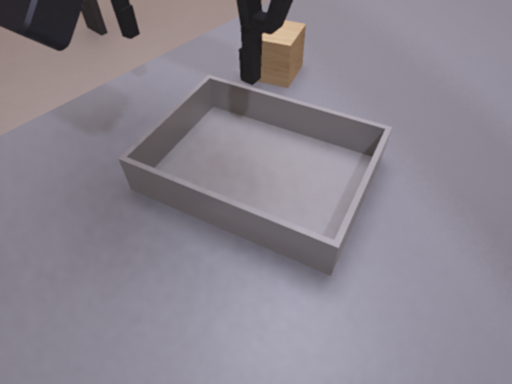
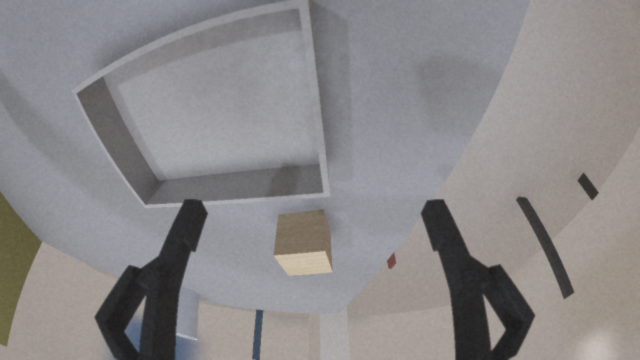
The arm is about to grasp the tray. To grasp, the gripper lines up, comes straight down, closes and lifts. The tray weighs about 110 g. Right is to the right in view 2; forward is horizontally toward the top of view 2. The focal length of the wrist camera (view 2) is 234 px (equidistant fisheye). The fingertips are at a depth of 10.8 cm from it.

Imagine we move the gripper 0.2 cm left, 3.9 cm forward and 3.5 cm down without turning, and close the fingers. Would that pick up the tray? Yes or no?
No
